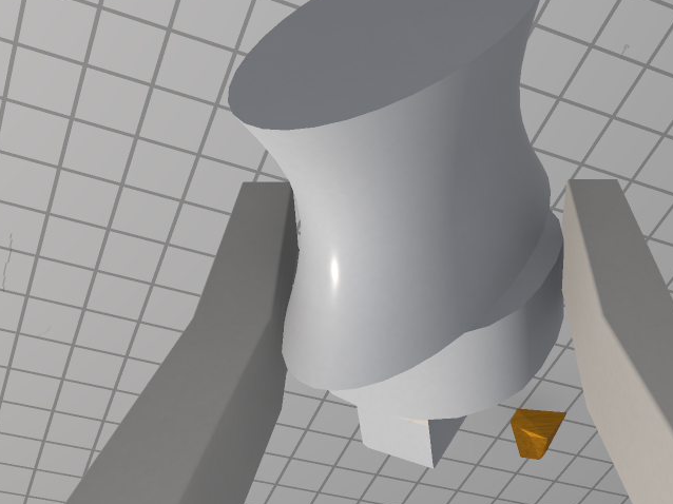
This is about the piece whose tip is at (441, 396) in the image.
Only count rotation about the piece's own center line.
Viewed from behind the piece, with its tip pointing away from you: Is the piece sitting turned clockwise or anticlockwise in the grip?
clockwise

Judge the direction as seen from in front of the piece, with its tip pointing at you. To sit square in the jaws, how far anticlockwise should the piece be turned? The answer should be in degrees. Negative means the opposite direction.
-27.4

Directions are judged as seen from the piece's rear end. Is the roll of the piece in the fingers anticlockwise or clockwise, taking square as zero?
clockwise

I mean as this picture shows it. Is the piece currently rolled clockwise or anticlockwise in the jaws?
clockwise

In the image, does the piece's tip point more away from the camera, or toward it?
away
